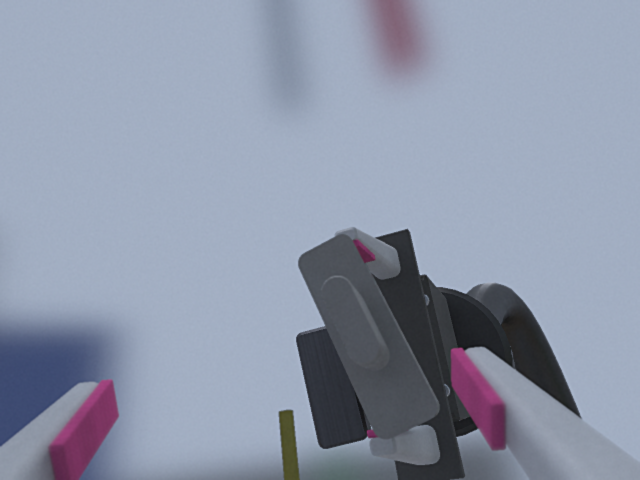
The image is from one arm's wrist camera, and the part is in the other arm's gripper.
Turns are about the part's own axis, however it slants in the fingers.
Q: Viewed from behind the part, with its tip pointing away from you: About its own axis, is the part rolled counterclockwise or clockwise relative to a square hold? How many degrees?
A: 16.2° clockwise

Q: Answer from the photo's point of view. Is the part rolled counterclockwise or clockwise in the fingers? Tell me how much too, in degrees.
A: 16.2° counterclockwise
